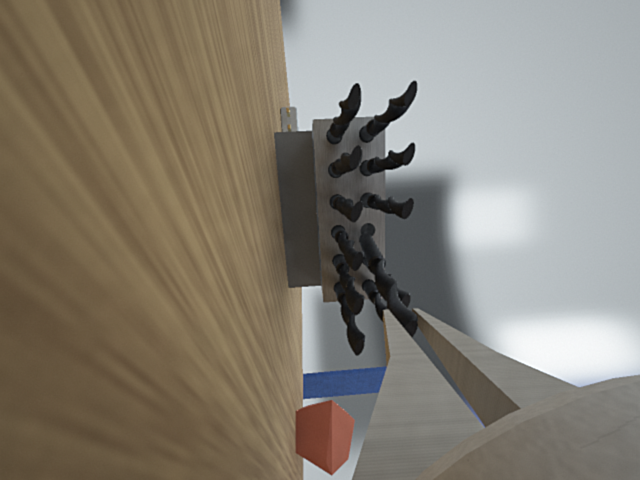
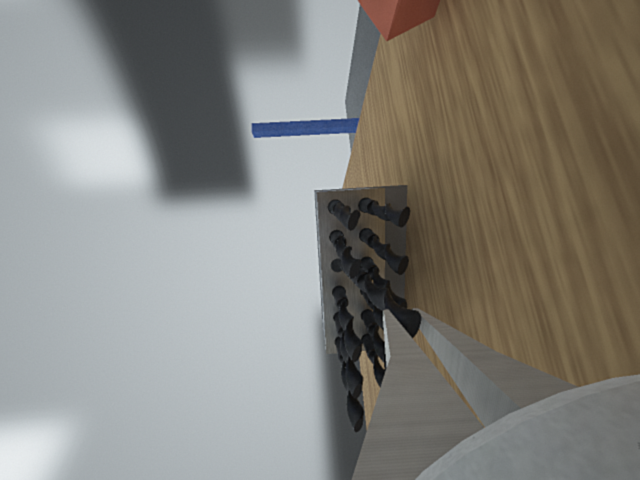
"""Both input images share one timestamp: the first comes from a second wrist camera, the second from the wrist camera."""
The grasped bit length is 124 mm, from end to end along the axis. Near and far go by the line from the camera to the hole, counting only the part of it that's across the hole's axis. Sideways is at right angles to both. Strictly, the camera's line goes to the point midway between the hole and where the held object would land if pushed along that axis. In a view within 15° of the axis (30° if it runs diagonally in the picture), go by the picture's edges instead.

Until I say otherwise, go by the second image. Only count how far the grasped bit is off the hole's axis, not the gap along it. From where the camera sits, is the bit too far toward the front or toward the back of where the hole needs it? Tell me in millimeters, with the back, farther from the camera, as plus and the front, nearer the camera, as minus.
-3.2 mm
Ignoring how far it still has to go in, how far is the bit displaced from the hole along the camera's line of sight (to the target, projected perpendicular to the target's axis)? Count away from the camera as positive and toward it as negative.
-3.2 mm
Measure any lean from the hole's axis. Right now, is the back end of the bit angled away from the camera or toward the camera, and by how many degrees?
Toward the camera, 4 degrees
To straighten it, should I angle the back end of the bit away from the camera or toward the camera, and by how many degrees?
Away from the camera, 4 degrees
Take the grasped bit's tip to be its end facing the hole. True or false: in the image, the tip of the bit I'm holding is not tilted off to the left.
False
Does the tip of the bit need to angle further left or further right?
Further right
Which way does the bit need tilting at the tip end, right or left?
Right
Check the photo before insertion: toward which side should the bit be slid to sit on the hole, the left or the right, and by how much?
The left, 7.6 mm
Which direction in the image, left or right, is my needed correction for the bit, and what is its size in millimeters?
Left, 7.6 mm
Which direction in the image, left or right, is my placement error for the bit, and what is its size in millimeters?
Right, 7.6 mm
